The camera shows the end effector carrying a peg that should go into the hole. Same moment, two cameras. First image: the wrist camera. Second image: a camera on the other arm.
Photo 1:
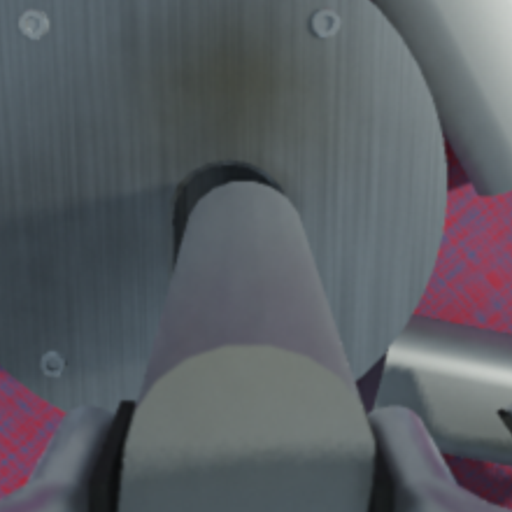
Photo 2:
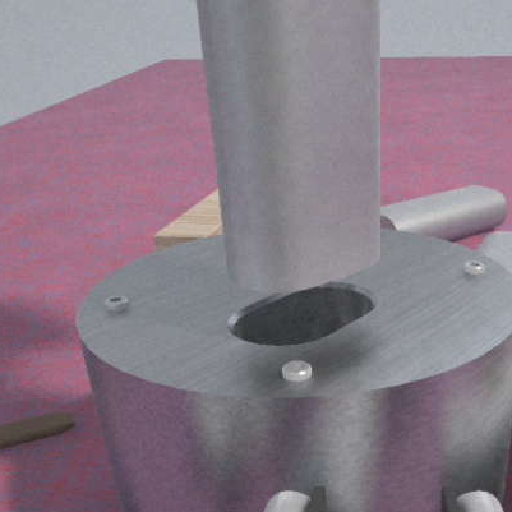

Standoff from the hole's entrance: 10.5 mm
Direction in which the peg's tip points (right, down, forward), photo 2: [0.00, 0.87, 0.49]
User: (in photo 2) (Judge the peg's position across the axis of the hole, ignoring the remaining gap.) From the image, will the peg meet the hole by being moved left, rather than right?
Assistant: Yes
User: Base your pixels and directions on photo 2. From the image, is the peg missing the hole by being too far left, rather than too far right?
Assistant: No
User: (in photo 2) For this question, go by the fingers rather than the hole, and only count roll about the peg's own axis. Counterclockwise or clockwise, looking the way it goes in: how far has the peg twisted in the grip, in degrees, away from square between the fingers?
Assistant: clockwise, 7.7 degrees
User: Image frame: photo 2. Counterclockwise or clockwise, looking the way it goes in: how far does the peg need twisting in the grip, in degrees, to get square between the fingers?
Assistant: counterclockwise, 7.7 degrees
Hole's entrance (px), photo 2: (305, 310)
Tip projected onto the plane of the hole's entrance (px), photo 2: (309, 314)
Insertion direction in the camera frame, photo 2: [0.00, 0.87, 0.48]
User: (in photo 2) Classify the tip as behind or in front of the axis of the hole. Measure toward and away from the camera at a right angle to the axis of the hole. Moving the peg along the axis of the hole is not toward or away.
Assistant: In front
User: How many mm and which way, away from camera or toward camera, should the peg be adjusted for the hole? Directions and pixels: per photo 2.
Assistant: 1.9 mm away from the camera.
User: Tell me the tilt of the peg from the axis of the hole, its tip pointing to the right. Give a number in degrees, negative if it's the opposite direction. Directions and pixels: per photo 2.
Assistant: -0.1
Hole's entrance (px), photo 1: (229, 253)
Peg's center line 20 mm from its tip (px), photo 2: (301, 157)
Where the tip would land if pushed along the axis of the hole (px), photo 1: (239, 258)
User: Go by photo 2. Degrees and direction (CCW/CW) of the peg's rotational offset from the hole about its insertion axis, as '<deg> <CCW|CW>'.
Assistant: 7.7 CW
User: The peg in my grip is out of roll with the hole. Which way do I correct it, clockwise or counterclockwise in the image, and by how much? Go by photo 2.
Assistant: Counterclockwise, by 7.7°.
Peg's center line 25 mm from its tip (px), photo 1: (239, 320)
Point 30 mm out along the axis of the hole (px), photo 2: (296, 158)
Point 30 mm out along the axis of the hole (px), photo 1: (226, 303)
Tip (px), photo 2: (307, 264)
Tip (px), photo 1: (239, 273)
